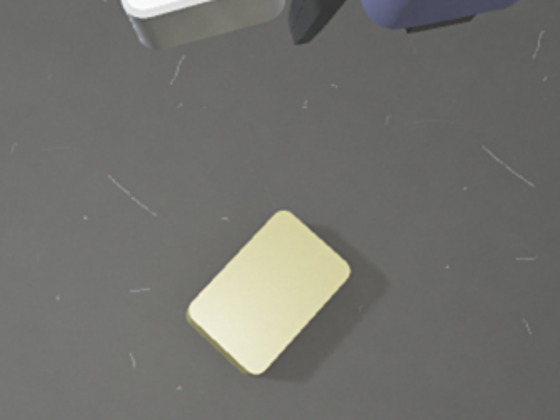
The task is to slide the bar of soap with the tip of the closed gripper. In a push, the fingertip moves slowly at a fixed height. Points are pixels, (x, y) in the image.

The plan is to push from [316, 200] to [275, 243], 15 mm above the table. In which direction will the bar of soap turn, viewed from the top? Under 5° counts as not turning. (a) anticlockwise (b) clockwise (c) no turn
a
